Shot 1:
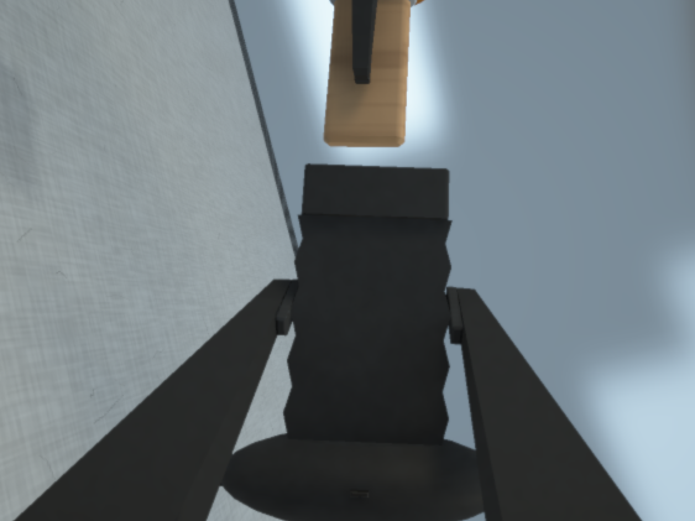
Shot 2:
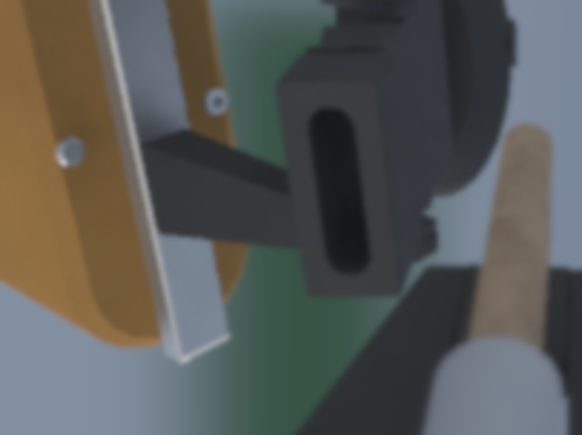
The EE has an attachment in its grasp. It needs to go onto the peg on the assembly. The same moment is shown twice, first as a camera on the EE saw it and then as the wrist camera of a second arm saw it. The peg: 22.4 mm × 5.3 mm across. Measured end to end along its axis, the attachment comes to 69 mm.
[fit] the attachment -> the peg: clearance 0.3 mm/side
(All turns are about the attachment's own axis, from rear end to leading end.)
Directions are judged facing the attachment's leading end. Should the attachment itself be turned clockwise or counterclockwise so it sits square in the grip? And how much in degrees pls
0°
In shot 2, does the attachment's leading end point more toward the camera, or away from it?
Toward
